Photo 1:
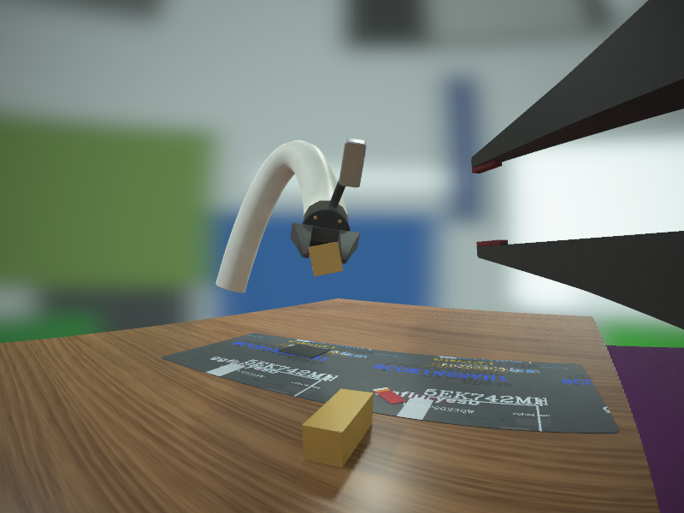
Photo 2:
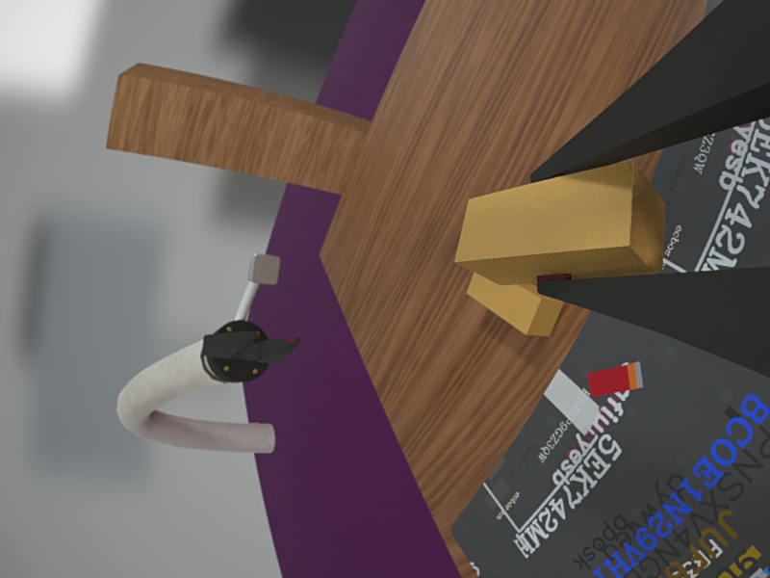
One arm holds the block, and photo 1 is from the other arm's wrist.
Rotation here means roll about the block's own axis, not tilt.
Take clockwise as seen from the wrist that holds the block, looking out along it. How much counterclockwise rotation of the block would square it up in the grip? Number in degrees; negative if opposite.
20
